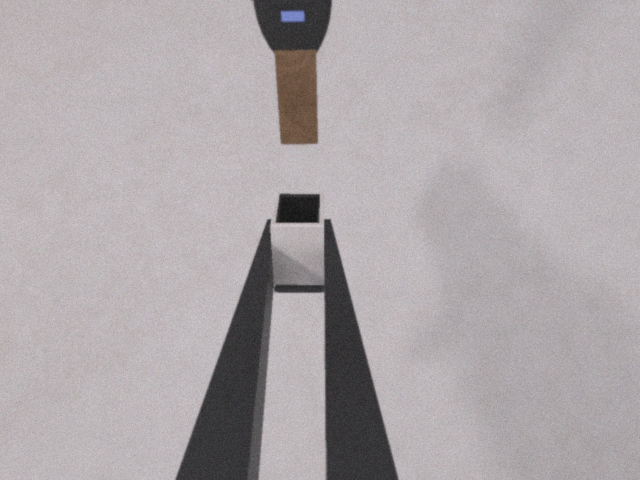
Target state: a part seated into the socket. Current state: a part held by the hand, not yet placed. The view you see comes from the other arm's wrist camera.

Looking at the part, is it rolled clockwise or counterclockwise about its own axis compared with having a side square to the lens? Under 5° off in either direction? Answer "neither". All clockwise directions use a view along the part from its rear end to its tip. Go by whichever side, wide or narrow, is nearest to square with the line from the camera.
neither
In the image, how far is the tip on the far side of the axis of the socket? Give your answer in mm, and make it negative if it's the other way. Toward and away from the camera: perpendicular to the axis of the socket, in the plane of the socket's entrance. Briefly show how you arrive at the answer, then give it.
Tip at [300, 133], socket at [298, 207]
Gap along the axis ≈ 27.9 mm
Pushed straight in, it lands at [301, 222]
Its miss has a component of 14.8 px to the near side
Scale that way ≈ 1.7 px/mm
Offset = 14.8 / 1.7 = 8.7 mm
Answer: -8.7
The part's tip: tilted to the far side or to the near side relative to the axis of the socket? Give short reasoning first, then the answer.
Tip at [300, 133]
30 mm back along its center line: [294, 13]
If it were straight, that would be at [297, 12]
The difference has a component of 0.8 px to the near side
At about 0.84 px/mm, that's 0.8 / 0.84 = 1.0 mm
Its rear end leans asin(1.0 / 30) = 2° that way, so its tip points to the far side
Answer: far side
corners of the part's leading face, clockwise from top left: [284, 123], [316, 122], [317, 144], [281, 144]
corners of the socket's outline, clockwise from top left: [281, 194], [317, 194], [317, 221], [278, 221]
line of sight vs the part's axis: 66°
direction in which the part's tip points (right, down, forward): [0.02, 0.81, 0.58]
